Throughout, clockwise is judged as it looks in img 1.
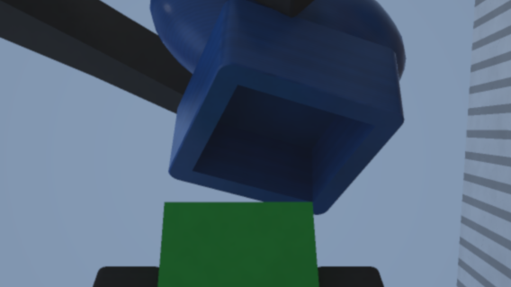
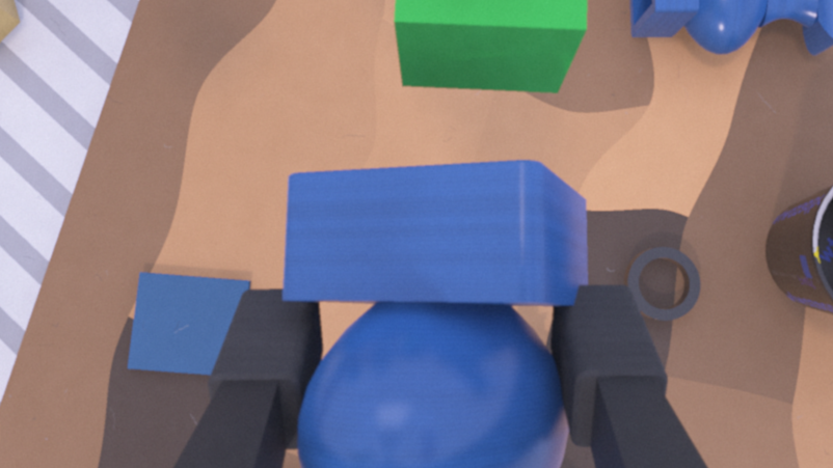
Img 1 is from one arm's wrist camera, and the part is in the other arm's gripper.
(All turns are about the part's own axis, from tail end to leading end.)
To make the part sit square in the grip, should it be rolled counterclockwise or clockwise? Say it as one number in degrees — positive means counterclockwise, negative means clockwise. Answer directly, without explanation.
20.3

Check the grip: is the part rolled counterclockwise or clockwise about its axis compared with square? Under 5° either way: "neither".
clockwise
